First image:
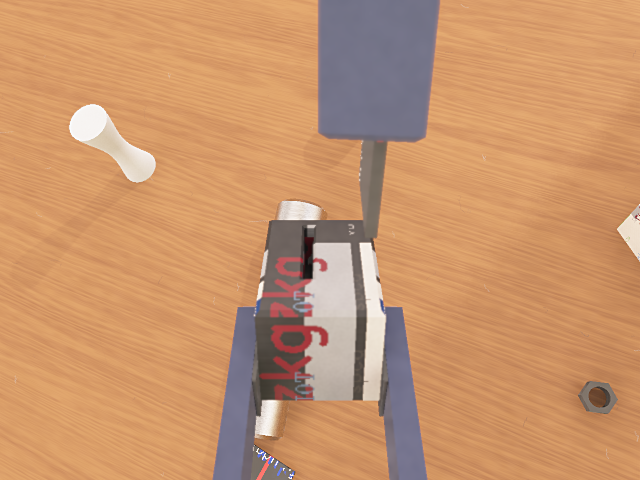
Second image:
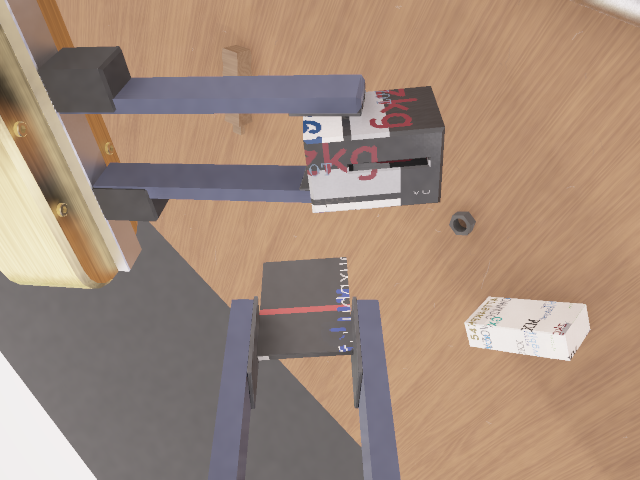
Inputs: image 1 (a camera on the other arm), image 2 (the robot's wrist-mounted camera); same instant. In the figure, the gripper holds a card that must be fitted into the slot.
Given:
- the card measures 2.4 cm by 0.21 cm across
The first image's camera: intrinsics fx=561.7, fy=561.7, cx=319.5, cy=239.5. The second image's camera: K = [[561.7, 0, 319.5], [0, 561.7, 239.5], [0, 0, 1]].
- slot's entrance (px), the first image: [308, 250]
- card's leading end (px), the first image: [367, 205]
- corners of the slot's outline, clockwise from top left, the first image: [304, 226], [313, 226], [313, 278], [301, 278]
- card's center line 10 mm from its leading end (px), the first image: [371, 156]
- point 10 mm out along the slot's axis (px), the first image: [307, 215]
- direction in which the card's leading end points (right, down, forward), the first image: [-0.04, 0.85, 0.52]
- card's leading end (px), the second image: [305, 261]
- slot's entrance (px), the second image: [388, 165]
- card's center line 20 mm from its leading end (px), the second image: [305, 317]
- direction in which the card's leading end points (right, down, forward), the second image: [-0.02, -0.70, 0.71]
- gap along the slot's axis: 0.0272 m
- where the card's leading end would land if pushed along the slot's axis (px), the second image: [305, 202]
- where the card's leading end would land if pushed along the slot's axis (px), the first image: [361, 318]

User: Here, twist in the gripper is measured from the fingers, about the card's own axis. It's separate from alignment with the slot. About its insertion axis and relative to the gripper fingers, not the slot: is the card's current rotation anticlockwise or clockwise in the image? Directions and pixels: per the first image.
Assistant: anticlockwise

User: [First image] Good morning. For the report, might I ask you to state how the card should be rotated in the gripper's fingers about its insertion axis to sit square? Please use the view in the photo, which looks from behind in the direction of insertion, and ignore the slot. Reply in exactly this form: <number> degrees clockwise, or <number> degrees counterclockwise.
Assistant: 6 degrees clockwise

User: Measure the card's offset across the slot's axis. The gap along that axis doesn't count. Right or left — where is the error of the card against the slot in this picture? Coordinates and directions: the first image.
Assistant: Right

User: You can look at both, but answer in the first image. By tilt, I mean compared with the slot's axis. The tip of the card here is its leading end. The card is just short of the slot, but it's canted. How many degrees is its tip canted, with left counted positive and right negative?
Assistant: +2°

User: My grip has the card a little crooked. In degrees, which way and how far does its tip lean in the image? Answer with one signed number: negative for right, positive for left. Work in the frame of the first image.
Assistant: 2°

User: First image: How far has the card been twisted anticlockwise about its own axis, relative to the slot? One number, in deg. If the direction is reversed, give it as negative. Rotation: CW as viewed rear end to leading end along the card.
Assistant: -1

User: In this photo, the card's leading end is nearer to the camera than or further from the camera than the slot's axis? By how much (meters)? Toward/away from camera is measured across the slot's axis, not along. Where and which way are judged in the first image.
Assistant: nearer, 0.0268 m

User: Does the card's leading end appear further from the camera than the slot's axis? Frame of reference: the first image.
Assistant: no

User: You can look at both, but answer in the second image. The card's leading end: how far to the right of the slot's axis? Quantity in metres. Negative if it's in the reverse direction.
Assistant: -0.0272

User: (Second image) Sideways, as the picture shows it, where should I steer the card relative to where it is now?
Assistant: Further right
